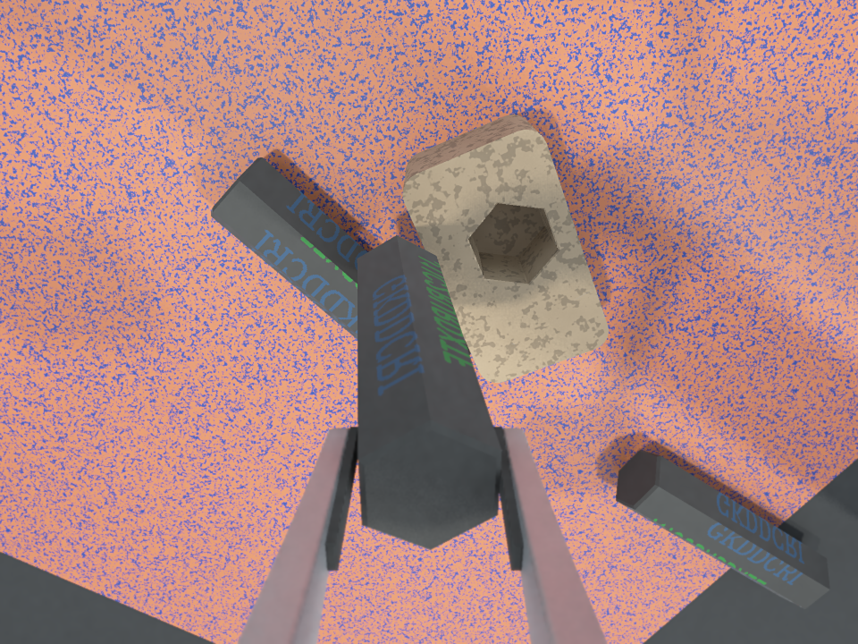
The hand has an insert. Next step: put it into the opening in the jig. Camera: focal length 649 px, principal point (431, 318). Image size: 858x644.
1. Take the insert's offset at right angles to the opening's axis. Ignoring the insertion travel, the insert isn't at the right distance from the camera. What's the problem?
It's too far from the camera.
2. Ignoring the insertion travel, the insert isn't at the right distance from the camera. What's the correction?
Bring it closer to the camera.
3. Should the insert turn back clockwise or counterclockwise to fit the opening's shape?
counterclockwise
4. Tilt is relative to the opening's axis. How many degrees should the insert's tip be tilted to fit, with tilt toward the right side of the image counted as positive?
5.6°
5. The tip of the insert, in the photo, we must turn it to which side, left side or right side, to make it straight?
right
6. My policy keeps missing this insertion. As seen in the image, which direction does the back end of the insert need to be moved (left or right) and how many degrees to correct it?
Left, 5.6 degrees
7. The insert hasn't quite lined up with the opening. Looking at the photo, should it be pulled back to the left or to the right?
It should be pulled back to the right.
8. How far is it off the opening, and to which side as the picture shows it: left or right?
42.5 mm to the left
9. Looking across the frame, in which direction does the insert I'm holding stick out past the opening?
To the left.
